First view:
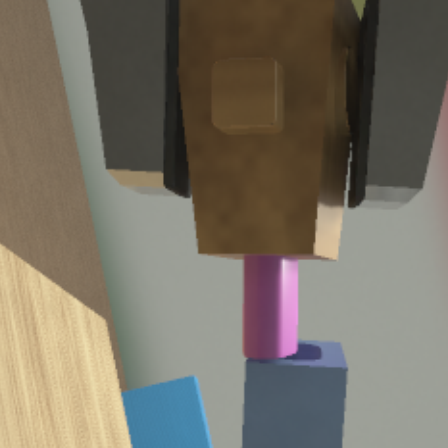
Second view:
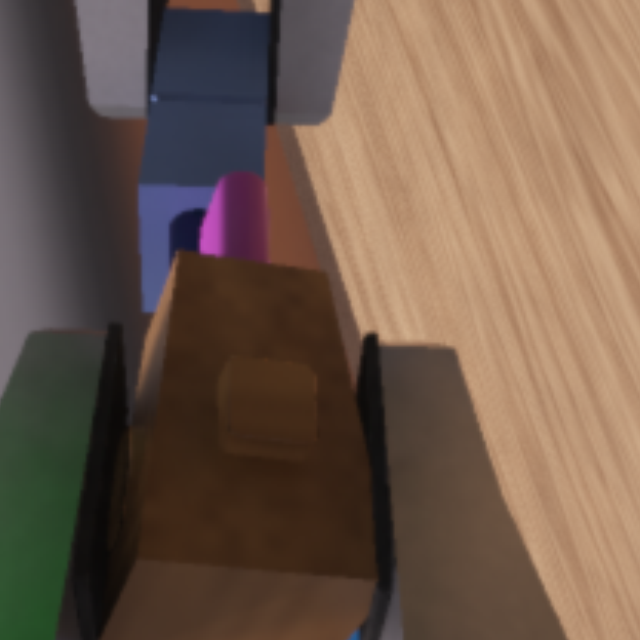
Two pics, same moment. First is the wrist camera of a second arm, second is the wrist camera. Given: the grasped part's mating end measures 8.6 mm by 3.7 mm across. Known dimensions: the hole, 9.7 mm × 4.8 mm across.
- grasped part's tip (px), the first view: (270, 354)
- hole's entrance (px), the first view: (297, 351)
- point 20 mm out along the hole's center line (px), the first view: (309, 142)
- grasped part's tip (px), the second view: (233, 207)
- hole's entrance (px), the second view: (200, 253)
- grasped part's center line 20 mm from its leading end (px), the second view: (234, 453)
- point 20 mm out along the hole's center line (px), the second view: (181, 479)
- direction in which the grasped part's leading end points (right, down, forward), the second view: [-0.04, -0.71, 0.70]
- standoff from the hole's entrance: 1 mm
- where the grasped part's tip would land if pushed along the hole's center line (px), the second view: (234, 202)
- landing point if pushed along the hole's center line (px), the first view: (270, 360)
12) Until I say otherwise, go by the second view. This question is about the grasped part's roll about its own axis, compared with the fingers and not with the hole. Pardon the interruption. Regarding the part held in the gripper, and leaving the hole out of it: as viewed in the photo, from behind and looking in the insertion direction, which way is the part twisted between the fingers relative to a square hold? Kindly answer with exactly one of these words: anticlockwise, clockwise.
clockwise
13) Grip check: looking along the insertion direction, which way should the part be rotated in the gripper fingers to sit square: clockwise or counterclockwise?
Counterclockwise
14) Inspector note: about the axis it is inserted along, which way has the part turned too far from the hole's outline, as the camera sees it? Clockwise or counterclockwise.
clockwise
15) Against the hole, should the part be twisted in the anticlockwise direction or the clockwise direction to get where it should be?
anticlockwise
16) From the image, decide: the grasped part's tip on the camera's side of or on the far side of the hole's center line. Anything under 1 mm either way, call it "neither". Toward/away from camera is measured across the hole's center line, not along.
camera's side
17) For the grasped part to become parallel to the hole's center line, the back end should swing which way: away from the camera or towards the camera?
towards
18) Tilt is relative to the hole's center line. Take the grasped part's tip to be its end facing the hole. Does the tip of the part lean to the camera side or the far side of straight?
It leans to the camera side, by 5.6°.
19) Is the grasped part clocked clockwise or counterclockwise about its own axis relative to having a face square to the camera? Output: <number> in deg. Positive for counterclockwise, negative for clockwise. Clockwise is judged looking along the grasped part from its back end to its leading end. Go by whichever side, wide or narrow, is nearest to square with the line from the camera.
-14.6
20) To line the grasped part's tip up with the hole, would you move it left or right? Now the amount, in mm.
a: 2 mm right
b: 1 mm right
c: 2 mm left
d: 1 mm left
c
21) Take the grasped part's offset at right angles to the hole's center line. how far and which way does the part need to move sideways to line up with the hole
2 mm left
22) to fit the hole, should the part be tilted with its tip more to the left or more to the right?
right
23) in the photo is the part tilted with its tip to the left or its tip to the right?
left
